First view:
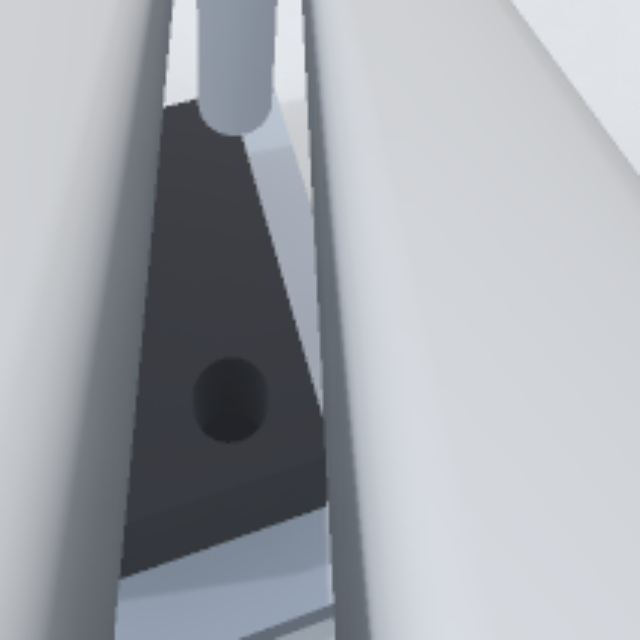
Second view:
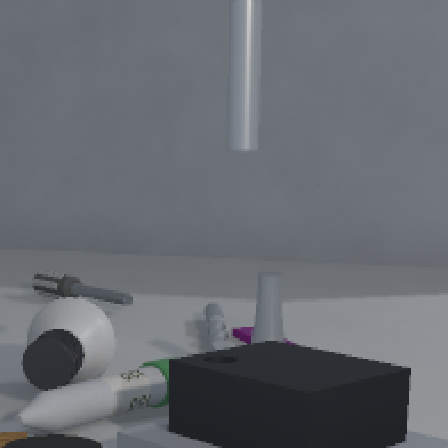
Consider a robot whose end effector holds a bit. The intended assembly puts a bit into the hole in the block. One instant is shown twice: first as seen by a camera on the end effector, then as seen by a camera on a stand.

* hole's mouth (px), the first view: (230, 399)
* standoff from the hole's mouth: 81.3 mm

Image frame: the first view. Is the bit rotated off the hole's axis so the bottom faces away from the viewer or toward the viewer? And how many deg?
0°
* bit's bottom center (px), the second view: (242, 152)

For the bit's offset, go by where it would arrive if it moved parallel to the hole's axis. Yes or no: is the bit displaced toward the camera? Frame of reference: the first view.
No

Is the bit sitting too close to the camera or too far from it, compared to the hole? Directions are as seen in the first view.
Too far
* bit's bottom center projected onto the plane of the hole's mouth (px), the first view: (235, 317)
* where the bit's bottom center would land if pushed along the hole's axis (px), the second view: (237, 366)

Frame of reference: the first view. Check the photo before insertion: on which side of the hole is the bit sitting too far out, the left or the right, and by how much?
The right, 0.9 mm

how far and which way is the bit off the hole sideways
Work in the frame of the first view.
0.9 mm right
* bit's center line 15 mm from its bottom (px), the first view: (236, 52)
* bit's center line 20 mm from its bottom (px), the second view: (243, 94)
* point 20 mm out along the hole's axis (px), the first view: (230, 357)
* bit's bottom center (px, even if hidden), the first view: (235, 104)
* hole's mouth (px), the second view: (220, 359)
